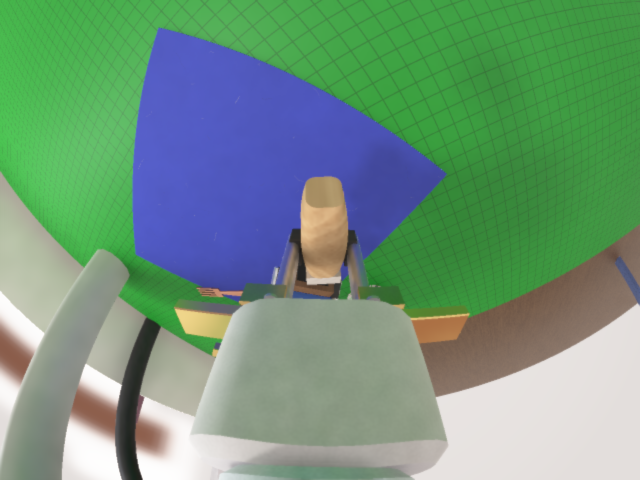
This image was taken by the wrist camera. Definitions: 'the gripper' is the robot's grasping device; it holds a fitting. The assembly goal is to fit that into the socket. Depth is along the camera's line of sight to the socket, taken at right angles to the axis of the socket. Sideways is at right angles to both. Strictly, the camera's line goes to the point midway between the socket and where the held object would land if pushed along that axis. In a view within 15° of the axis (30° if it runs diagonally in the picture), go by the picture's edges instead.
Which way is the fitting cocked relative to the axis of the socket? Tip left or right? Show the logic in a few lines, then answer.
Tip at (322, 270)
50 mm back along its center line: (323, 222)
If it were straight, that would be at (356, 225)
The difference has a component of 28.1 px left
At about 1.93 px/mm, that's 28.1 / 1.93 = 14.6 mm
Its tail end leans asin(14.6 / 50) = 17° that way, so its tip points right
Final answer: Right

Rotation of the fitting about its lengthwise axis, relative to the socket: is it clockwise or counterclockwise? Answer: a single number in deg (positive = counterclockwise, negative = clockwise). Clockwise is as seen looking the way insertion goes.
5

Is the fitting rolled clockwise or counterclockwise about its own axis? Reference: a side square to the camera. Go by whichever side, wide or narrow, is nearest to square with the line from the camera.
Counterclockwise

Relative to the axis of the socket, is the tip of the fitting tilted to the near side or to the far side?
Far side

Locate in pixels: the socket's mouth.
(313, 268)

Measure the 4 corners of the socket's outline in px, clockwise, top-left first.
(299, 252), (328, 259), (327, 285), (297, 279)

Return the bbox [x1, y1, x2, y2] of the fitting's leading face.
[306, 256, 339, 284]

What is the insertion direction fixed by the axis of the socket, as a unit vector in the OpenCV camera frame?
[-0.35, 0.56, 0.75]

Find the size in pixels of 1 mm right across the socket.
1.4

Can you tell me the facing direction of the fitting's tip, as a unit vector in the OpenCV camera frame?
[0.00, 0.59, 0.81]

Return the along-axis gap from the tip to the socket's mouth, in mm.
6.4 mm

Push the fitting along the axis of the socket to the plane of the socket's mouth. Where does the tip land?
(319, 274)

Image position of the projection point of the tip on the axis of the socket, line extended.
(316, 264)

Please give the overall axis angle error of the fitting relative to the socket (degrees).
21 degrees
